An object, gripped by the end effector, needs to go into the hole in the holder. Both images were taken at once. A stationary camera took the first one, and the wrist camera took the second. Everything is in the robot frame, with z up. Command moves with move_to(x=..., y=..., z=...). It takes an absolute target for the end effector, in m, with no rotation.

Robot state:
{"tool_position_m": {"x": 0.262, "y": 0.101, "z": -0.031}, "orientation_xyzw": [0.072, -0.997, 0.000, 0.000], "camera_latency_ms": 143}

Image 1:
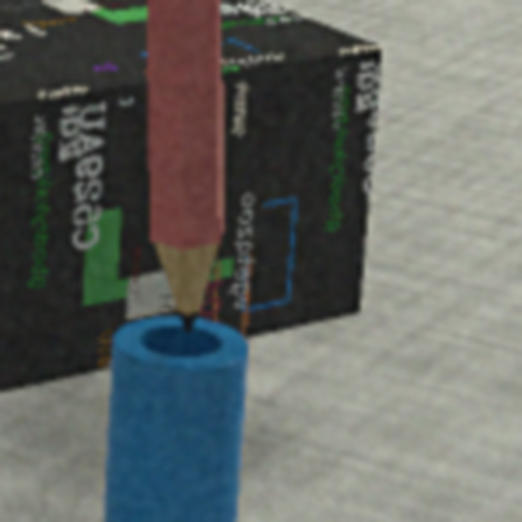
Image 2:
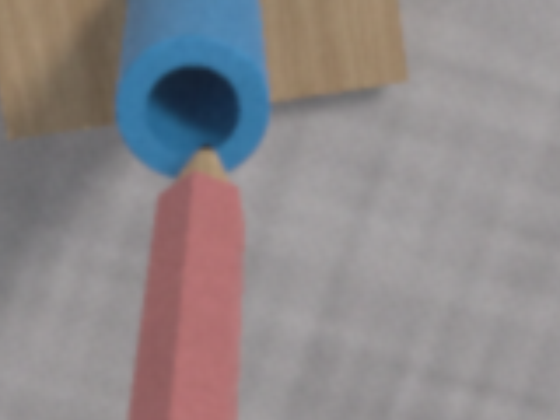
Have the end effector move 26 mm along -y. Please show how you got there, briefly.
Now at {"x": 0.262, "y": 0.101, "z": -0.031}
Move by {"x": 0.000, "y": -0.026, "z": 0.000}
x: 0.262 + 0.000 = 0.262
y: 0.101 - 0.026 = 0.075
z: -0.031 + 0.000 = -0.031
So: move_to(x=0.262, y=0.075, z=-0.031)
